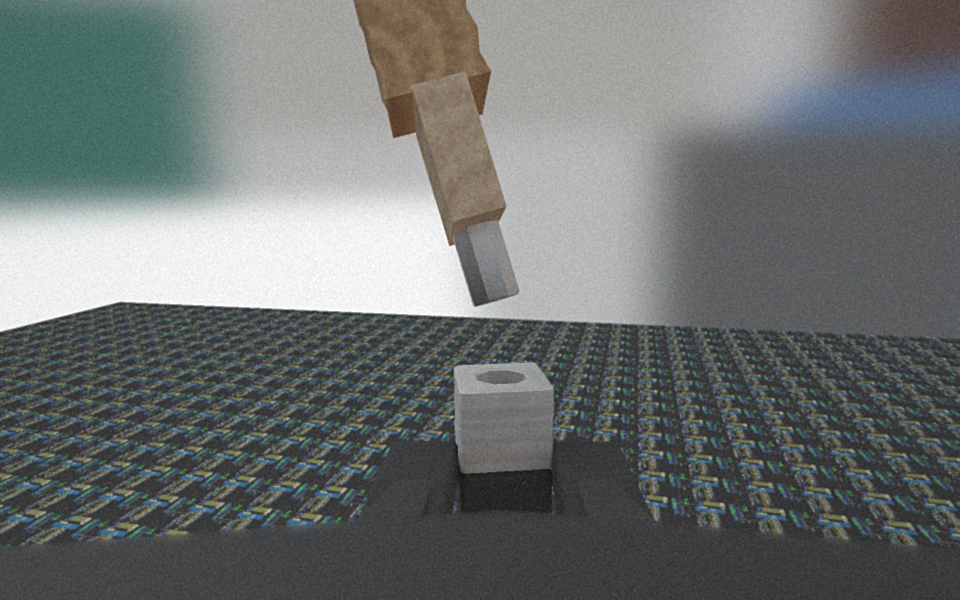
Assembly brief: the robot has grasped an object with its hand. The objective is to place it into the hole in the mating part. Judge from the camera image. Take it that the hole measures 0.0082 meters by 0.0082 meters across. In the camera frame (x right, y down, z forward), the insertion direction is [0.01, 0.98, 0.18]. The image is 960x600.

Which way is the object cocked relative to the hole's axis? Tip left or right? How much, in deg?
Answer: 16° right
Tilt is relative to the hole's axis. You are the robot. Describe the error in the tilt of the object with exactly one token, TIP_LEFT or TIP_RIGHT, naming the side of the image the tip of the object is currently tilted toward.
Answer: TIP_RIGHT
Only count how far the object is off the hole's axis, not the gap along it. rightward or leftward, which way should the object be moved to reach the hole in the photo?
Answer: rightward
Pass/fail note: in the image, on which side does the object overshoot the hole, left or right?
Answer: Left
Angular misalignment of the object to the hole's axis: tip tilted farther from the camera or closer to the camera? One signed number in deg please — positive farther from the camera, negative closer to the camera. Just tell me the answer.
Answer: -13
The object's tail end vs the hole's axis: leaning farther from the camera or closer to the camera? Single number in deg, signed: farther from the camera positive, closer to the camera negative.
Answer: 13
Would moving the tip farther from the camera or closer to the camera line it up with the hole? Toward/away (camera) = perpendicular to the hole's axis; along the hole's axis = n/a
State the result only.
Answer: closer
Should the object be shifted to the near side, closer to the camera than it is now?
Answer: Yes
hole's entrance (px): (501, 375)
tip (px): (496, 300)
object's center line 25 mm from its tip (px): (454, 159)
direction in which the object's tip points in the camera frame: [0.29, 0.96, -0.05]
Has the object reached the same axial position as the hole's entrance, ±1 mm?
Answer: no
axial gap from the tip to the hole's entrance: 12.7 mm
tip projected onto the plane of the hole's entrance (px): (496, 372)
